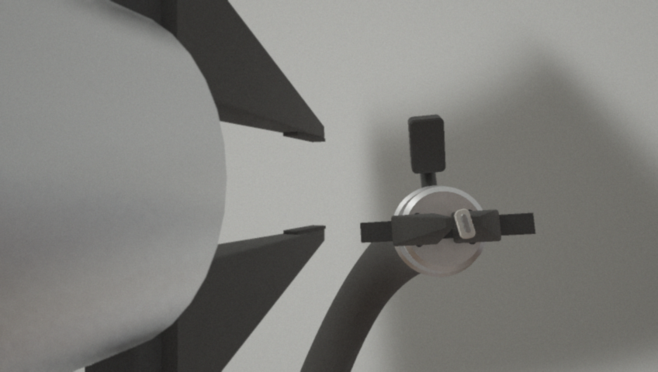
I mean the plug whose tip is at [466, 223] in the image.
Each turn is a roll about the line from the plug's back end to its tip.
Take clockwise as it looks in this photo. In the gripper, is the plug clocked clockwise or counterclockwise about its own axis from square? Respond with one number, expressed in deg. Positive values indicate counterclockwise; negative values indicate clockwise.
11
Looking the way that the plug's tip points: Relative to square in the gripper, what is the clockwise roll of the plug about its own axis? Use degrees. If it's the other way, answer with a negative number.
11
